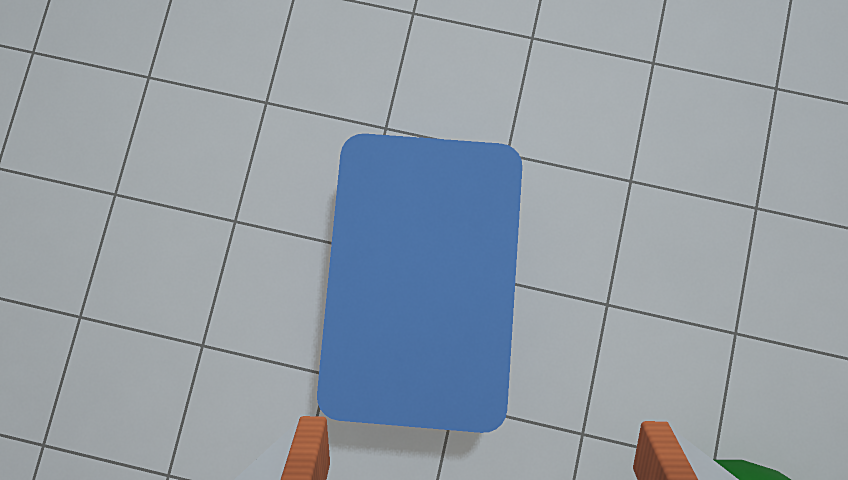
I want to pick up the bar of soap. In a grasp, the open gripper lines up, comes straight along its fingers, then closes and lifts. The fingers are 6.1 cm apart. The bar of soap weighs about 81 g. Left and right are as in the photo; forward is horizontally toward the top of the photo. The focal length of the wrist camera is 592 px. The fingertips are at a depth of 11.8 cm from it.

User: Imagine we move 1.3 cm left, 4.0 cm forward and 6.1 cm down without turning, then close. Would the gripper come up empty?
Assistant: No.
